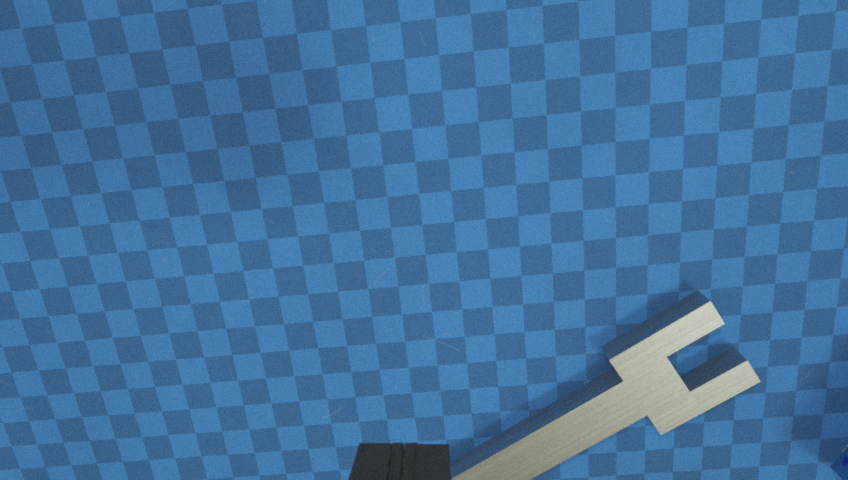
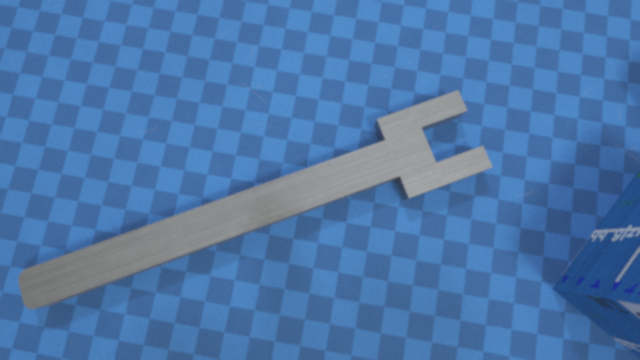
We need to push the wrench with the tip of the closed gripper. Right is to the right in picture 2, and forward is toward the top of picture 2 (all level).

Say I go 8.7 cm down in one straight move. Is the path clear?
Yes.
